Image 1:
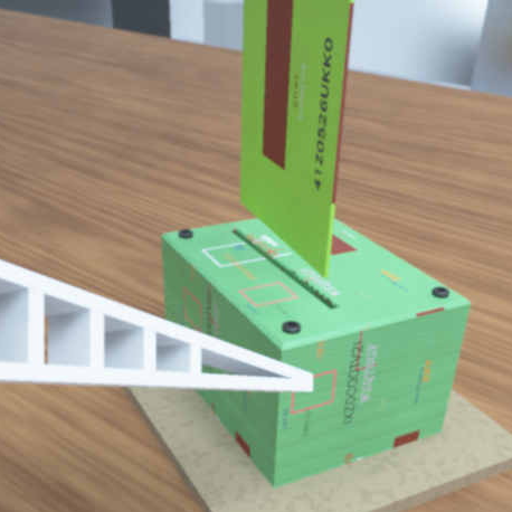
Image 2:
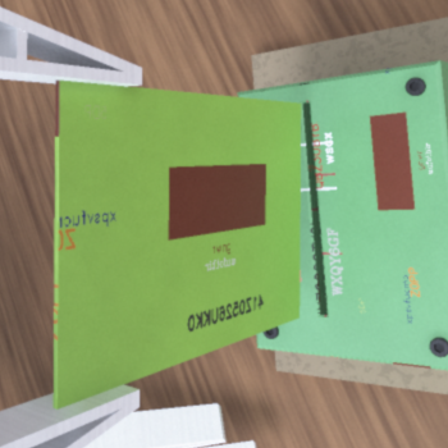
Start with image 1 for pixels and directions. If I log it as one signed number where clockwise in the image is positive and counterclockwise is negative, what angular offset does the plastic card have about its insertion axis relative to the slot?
5°
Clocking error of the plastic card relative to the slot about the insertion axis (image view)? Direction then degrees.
CW 5 deg
